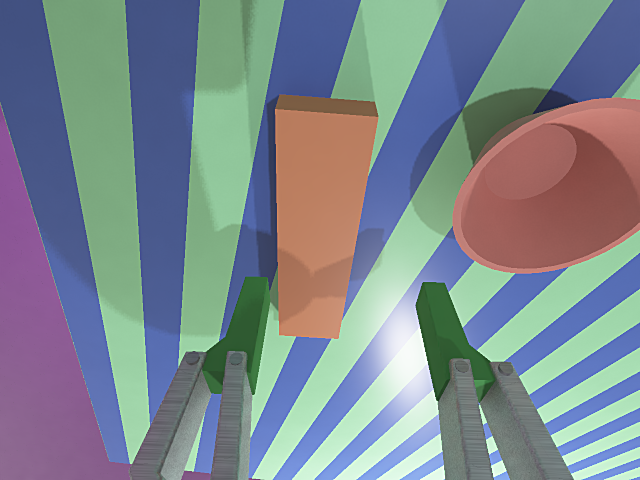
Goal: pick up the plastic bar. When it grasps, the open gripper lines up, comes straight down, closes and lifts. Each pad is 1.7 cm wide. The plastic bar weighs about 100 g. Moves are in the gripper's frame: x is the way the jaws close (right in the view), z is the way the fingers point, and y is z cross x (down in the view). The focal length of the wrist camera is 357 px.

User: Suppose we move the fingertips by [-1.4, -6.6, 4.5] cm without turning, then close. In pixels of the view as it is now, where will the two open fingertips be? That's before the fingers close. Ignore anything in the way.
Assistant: [237, 104] and [396, 108]

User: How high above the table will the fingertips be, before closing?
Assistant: 1.0 cm

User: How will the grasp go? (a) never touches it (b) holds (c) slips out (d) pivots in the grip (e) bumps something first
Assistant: b

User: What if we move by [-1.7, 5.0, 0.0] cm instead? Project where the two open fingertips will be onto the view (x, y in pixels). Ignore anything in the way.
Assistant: [244, 349] and [368, 353]

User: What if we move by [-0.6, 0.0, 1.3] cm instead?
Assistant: [260, 268] and [400, 273]

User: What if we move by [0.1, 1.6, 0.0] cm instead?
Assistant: [273, 311] and [413, 315]

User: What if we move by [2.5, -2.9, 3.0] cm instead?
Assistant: [327, 200] and [474, 204]

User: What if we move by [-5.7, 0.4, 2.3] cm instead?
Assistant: [164, 256] and [296, 260]

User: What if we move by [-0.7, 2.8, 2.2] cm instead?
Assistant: [266, 291] and [388, 295]

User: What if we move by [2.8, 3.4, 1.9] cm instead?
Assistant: [329, 304] and [451, 308]
